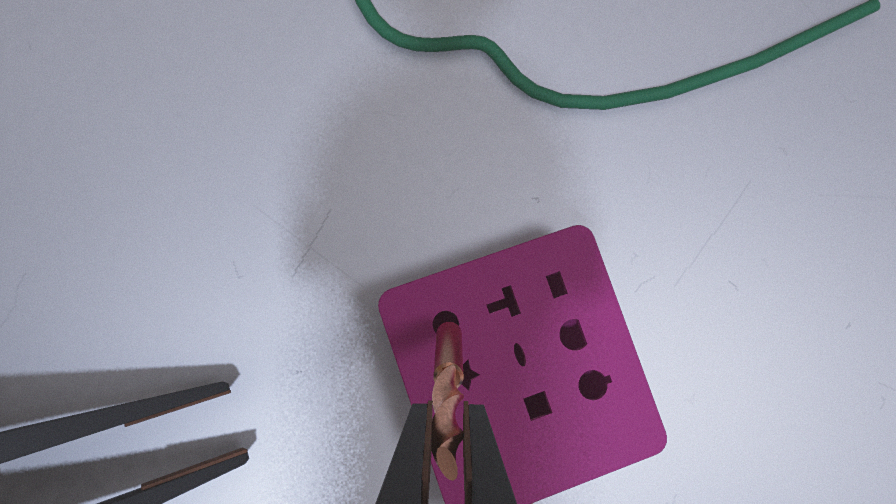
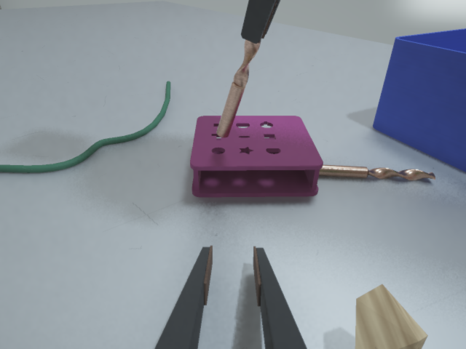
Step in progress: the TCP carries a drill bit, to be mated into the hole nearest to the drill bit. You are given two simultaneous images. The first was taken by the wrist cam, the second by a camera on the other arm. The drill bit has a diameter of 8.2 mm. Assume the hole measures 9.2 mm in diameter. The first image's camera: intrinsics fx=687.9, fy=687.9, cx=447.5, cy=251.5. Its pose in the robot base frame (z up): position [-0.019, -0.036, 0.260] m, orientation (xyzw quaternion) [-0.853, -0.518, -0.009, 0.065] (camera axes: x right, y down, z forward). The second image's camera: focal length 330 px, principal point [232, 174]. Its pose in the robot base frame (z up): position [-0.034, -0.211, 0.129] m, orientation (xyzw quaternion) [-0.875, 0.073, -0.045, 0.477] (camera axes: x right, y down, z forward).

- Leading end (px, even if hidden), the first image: [449, 333]
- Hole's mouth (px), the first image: [445, 324]
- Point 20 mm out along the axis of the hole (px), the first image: [450, 324]
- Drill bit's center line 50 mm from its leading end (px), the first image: [448, 397]
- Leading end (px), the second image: [222, 134]
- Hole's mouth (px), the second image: [218, 150]
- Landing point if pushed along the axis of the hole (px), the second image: [222, 151]
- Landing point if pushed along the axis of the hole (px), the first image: [446, 332]
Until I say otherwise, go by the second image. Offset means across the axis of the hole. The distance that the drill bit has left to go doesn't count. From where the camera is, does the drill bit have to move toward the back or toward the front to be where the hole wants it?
back
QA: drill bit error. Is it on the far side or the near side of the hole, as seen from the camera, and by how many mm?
Near side, 1 mm
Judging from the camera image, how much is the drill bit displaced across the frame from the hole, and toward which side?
3 mm toward the right
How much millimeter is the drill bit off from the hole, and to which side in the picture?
3 mm to the right
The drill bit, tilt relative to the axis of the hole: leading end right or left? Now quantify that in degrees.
Left, 15°
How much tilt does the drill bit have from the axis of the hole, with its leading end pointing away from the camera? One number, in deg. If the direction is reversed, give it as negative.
11
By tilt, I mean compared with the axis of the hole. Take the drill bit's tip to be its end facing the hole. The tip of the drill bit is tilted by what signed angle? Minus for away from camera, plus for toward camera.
-11°
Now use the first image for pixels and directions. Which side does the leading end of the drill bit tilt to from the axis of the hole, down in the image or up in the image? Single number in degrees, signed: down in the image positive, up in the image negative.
-18
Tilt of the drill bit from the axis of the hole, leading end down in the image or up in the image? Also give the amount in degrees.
Up, 18°
